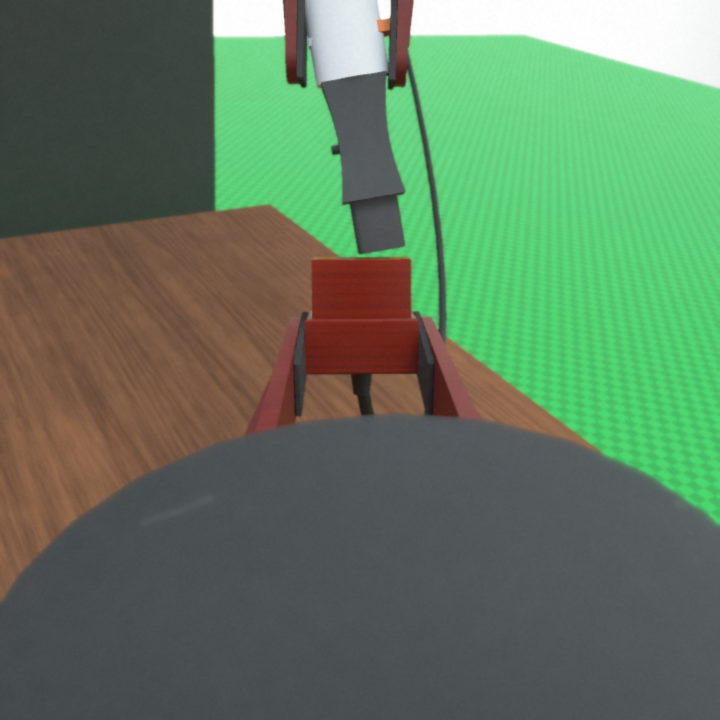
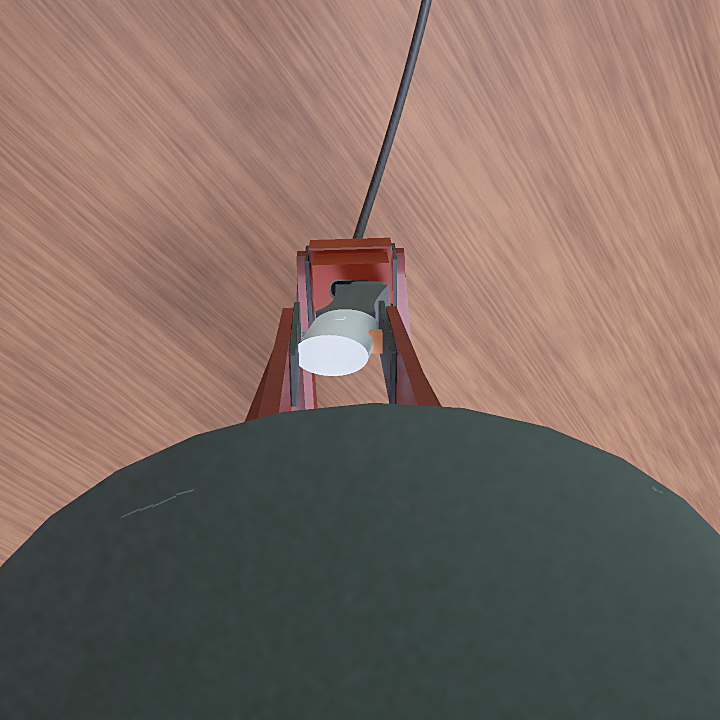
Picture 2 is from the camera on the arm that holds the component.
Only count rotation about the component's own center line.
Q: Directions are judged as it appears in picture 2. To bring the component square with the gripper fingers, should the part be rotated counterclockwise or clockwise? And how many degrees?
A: clockwise, 2°
